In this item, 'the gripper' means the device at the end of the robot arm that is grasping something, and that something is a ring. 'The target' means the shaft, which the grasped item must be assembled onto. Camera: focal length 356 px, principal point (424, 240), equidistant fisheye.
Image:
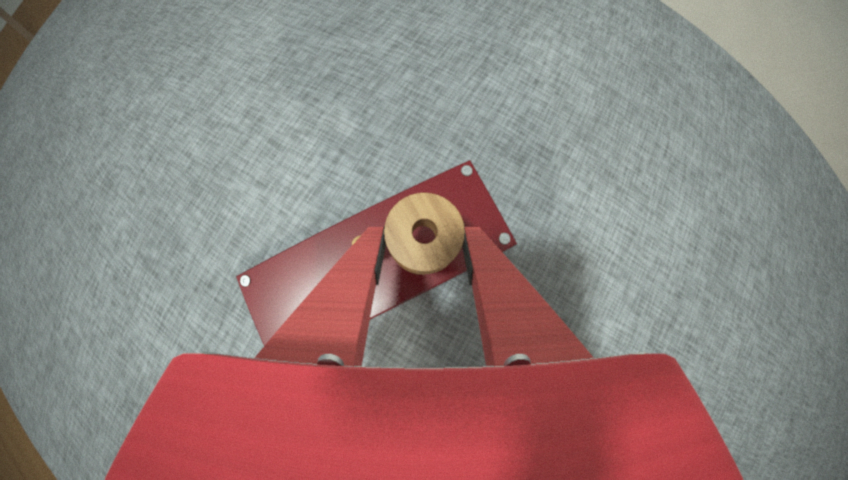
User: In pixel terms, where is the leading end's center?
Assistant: (423, 237)

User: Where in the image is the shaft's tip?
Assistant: (360, 244)

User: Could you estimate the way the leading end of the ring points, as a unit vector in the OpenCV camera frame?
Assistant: [-0.03, 0.18, 0.98]

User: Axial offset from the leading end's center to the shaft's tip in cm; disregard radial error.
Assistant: Can't tell exactly from nearly end-on: probably 0 to 1.1 cm. A side view would help.

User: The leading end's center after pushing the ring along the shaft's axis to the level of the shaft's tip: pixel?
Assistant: (423, 239)

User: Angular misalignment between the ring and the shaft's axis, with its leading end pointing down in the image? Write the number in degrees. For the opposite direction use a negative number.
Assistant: 0

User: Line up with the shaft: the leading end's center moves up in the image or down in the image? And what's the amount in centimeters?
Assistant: 0.2 cm down

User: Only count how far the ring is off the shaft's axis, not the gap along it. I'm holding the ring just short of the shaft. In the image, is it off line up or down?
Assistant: up

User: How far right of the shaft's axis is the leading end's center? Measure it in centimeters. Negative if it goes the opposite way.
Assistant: 2.6

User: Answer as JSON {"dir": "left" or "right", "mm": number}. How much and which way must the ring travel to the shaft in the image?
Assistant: {"dir": "left", "mm": 26}
